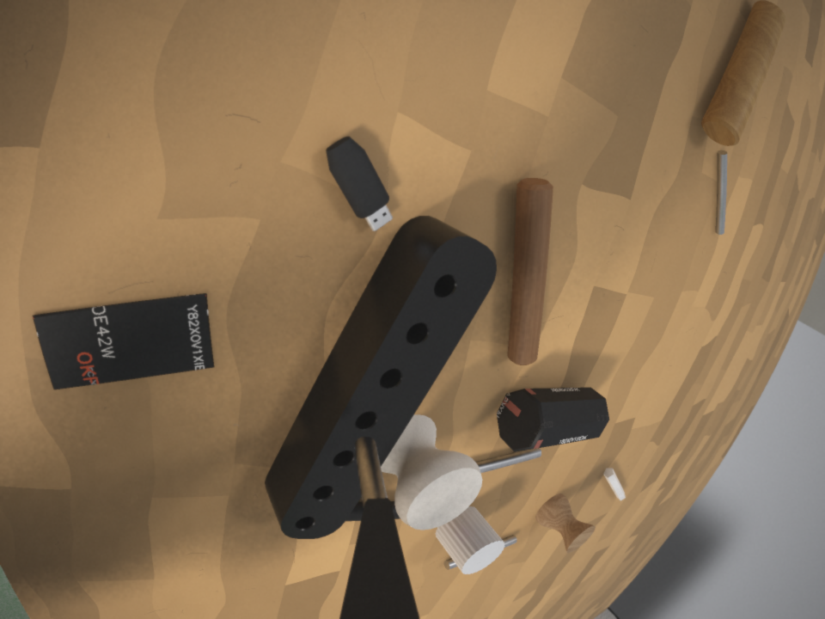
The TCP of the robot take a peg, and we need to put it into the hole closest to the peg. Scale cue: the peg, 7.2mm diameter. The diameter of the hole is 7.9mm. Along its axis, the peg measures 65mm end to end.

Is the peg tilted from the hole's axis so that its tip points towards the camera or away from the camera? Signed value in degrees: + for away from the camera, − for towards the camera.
16
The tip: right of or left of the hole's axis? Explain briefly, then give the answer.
Tip at (365, 445), hole at (366, 421)
Gap along the axis ≈ 10.2 mm
Pushed straight in, it lands at (353, 426)
Its miss has a component of 14.1 px left
Scale that way ≈ 2.84 px/mm
Offset = 14.1 / 2.84 = 5.0 mm
Final answer: Left
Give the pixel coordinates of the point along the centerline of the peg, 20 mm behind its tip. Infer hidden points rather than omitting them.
(371, 483)
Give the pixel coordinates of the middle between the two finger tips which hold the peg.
(379, 512)
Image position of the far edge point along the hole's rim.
(370, 427)
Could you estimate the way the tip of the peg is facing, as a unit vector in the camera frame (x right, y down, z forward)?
[-0.19, -0.32, 0.93]
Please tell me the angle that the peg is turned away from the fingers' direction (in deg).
15 deg
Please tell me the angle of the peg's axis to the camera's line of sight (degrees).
36 deg
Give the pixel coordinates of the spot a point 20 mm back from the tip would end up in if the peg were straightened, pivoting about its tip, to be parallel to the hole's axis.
(392, 486)
